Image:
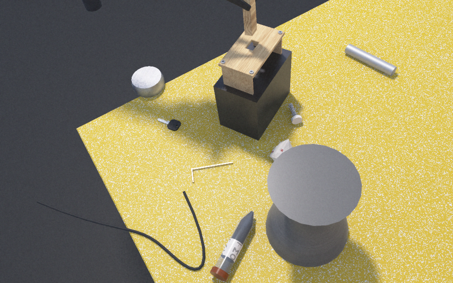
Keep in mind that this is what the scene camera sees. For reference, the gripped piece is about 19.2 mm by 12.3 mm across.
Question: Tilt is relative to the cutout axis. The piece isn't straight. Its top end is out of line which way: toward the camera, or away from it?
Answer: away
